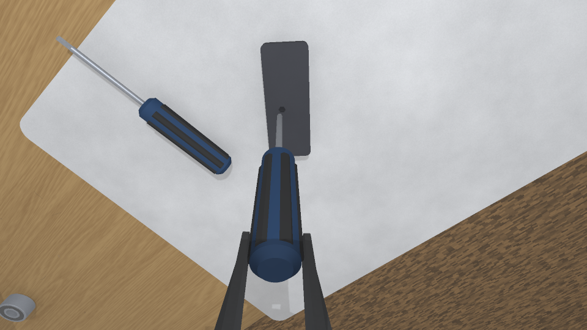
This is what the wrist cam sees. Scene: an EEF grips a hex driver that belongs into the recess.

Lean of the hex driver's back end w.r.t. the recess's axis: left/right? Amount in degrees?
right, 2°
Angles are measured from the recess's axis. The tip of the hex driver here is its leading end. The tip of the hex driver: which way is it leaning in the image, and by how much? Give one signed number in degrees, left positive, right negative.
2°
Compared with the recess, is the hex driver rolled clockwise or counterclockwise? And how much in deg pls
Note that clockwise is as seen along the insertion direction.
Can't tell exactly from this view: somewhere between 34° clockwise and 12° counterclockwise. A closer look or another angle would help.
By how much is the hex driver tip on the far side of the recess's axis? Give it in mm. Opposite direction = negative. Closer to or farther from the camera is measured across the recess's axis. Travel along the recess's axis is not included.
+4
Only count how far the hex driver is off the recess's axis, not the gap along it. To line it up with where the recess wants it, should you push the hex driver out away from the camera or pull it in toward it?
Pull in
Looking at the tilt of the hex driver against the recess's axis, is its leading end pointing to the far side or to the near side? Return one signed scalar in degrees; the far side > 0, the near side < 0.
-3
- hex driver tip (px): (279, 115)
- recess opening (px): (282, 109)
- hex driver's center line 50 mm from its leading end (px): (278, 146)
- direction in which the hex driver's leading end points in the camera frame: [-0.03, -0.51, 0.86]
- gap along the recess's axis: 1 mm
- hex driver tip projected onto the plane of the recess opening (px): (279, 115)
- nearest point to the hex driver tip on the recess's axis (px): (281, 110)
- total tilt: 4°
